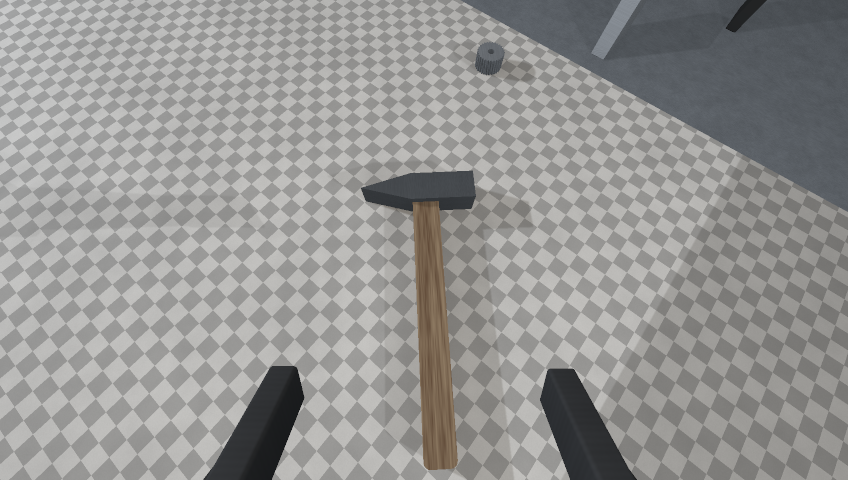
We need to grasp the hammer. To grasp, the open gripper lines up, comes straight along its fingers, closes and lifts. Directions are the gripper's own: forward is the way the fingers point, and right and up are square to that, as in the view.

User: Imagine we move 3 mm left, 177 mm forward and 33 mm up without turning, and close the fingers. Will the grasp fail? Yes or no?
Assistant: Yes

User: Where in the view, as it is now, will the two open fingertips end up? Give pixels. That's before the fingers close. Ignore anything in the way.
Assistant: (366, 182) and (474, 183)

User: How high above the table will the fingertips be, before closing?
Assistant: 29 mm

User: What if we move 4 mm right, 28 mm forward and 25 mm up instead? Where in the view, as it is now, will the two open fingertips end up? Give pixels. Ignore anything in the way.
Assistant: (324, 288) and (539, 290)

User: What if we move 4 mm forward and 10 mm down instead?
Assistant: (309, 391) and (534, 393)

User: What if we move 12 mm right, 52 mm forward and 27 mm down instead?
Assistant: (362, 338) and (523, 340)

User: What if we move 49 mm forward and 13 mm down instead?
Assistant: (338, 323) and (507, 324)
